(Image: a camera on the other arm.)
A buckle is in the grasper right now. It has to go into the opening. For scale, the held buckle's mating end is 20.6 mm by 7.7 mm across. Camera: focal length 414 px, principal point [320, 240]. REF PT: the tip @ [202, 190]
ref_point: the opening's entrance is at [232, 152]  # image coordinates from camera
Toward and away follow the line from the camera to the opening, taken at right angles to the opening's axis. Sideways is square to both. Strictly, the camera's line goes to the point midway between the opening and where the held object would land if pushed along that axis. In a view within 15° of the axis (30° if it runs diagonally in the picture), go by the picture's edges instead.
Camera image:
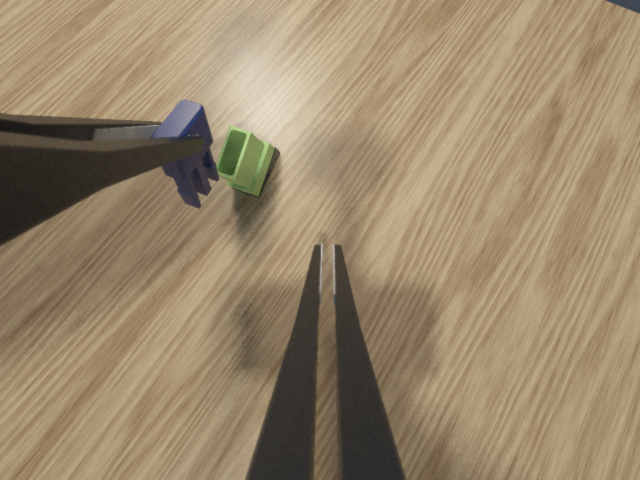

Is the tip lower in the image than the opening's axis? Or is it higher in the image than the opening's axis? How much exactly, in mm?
lower, 22 mm
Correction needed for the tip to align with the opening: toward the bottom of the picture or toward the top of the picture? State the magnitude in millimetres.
up, 22 mm
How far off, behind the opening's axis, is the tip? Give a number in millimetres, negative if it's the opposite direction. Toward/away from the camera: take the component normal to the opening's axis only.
1
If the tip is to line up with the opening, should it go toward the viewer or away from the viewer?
toward
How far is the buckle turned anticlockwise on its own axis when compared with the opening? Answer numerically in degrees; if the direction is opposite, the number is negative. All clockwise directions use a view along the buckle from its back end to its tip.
-2
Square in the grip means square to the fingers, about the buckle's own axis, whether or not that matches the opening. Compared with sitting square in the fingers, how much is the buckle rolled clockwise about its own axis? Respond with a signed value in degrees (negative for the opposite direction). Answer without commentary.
2
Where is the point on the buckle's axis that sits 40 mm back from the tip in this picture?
[178, 127]
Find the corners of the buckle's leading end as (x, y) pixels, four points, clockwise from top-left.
[205, 173], [219, 178], [199, 208], [184, 203]
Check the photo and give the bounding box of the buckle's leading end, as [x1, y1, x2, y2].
[184, 173, 219, 208]
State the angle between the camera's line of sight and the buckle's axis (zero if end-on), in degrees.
38 degrees
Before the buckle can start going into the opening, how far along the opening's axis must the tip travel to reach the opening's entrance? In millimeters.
7 mm
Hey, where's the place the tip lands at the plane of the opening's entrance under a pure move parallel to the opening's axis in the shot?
[208, 193]
